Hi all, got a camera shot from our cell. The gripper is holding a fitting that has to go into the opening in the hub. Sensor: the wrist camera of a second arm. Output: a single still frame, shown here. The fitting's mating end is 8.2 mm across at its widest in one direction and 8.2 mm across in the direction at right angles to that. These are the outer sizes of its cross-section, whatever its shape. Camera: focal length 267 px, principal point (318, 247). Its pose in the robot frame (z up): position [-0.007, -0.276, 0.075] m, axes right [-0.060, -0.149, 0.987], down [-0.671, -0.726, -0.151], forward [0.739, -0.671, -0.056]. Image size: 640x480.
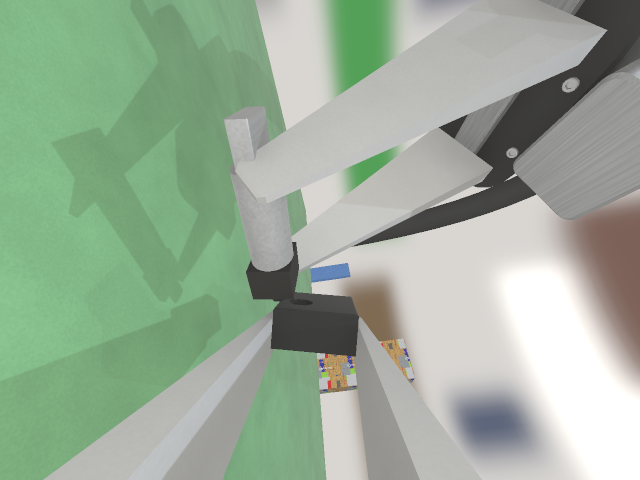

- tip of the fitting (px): (279, 294)
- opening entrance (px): (301, 302)
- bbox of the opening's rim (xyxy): [289, 299, 312, 305]
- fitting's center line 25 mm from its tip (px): (270, 244)
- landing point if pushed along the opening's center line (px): (279, 303)
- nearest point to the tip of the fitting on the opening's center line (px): (301, 293)
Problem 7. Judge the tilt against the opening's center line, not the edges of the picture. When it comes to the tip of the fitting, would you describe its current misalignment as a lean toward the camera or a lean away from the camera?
Away
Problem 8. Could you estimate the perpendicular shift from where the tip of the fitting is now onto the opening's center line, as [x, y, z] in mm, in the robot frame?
[3.0, -5.2, 8.2]
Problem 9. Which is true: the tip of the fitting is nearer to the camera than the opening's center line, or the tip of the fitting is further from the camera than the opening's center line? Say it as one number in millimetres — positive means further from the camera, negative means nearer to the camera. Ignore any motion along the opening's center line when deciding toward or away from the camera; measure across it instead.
-4
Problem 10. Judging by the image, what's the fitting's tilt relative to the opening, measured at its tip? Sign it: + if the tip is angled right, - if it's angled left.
9°
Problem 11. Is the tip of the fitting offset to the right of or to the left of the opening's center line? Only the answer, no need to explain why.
left
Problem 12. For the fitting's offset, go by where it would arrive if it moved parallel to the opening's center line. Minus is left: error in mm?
-9 mm
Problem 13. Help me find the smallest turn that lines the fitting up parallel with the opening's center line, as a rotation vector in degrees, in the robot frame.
[9, 3, -33]
